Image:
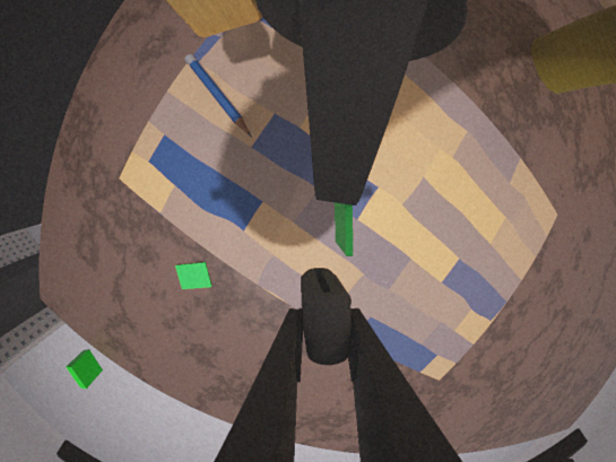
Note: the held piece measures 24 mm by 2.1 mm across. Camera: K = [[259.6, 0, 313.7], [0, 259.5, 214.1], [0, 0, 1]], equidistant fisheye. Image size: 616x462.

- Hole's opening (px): [321, 279]
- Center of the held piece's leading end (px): [343, 248]
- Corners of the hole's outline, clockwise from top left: [314, 269], [320, 269], [331, 291], [323, 292]
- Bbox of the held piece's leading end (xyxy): [335, 242, 353, 256]
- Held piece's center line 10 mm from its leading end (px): [342, 218]
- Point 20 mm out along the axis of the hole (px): [320, 219]
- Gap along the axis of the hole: 10.1 mm
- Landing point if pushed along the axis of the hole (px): [343, 277]
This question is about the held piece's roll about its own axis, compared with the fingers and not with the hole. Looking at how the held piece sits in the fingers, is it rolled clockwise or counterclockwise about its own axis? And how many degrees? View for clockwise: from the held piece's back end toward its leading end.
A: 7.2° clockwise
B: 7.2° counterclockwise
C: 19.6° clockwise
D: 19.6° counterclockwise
B
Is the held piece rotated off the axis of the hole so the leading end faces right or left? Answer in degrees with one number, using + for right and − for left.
0.7
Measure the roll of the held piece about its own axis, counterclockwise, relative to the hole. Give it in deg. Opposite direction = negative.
-3.6
